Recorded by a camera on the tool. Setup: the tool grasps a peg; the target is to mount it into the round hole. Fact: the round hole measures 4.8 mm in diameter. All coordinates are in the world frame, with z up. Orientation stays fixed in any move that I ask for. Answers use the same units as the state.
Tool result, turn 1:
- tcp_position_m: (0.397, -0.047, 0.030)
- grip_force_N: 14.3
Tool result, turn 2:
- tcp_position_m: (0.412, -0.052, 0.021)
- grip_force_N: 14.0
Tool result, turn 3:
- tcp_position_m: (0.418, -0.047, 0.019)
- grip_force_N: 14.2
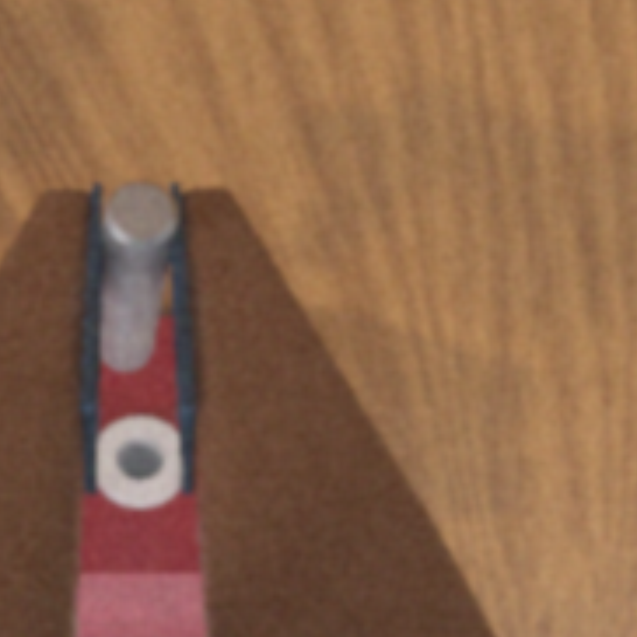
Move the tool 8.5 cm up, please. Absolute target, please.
(0.418, -0.047, 0.104)
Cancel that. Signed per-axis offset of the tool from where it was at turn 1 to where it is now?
(0.021, 0.000, -0.011)
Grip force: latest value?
14.2 N
